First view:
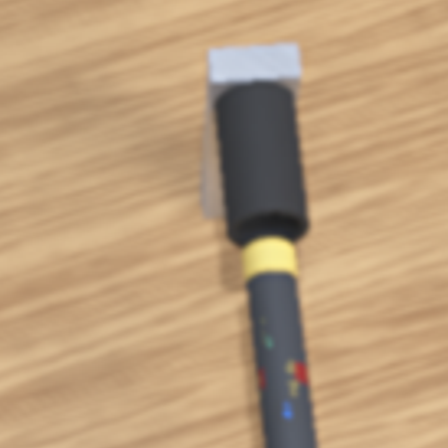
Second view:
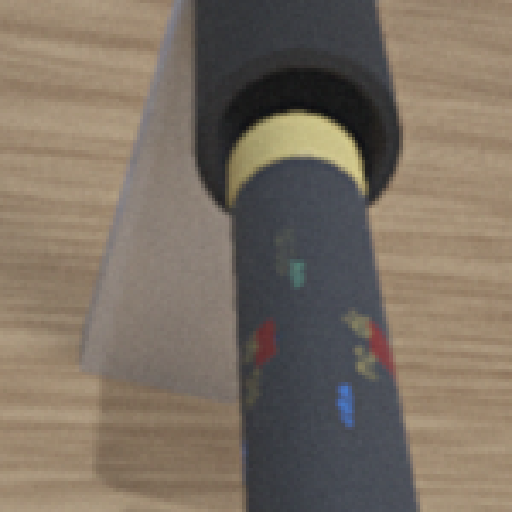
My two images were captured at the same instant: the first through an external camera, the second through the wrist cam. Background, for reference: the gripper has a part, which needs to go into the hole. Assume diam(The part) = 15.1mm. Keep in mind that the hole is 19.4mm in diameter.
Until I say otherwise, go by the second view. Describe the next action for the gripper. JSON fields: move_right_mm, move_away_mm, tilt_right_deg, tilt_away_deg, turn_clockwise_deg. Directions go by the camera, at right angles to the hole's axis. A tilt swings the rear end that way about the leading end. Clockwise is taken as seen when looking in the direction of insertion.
{"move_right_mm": 0.7, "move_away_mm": 0.4, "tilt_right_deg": -1, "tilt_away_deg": 0, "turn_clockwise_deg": 0}
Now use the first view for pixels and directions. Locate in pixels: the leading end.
[267, 250]
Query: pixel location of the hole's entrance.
[268, 230]
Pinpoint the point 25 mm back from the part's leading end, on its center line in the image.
[276, 327]
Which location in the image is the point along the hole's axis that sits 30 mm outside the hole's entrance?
[278, 323]
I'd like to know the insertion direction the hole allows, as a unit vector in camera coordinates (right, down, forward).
[-0.06, -0.92, 0.40]
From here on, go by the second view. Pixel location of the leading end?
[293, 170]
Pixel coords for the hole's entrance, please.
[297, 146]
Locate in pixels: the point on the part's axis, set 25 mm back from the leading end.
[306, 289]
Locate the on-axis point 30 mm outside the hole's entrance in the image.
[311, 284]
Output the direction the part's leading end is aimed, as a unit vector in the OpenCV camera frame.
[0.00, -0.63, 0.78]
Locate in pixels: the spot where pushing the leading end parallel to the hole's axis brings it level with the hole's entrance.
[291, 144]
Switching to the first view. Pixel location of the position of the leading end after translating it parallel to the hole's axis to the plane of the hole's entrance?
[265, 231]
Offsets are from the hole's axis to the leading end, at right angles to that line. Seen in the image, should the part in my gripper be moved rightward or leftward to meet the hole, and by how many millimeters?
Rightward, 0.8 mm
